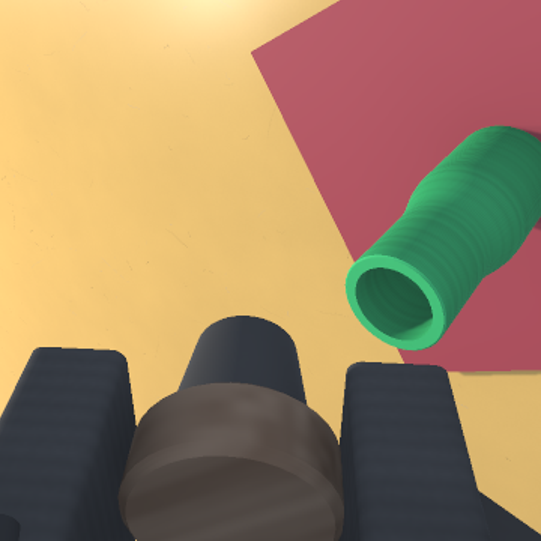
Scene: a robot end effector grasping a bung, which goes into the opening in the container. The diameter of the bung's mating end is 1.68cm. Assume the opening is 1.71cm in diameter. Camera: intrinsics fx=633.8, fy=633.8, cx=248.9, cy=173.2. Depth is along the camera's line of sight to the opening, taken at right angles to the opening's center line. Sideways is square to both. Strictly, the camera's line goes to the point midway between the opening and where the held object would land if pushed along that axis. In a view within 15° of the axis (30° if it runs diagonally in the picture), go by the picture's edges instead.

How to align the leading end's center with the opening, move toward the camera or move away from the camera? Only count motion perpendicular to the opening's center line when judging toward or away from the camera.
Away
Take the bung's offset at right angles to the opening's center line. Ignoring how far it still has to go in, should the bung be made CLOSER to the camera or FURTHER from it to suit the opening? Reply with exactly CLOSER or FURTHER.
FURTHER
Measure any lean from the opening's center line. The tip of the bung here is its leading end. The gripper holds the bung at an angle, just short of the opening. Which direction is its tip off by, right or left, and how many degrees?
Left, 30 degrees
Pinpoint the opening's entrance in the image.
[392, 304]
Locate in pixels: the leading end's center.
[246, 353]
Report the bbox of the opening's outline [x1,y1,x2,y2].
[355, 267, 432, 340]
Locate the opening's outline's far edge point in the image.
[372, 324]
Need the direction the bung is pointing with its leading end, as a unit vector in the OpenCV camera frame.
[0.07, -0.50, 0.87]
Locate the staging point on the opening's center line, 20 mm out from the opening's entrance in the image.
[342, 363]
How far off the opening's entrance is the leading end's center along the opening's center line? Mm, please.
47 mm
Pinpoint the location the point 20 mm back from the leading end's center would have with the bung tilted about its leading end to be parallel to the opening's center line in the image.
[137, 458]
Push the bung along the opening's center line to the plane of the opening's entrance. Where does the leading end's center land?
[402, 203]
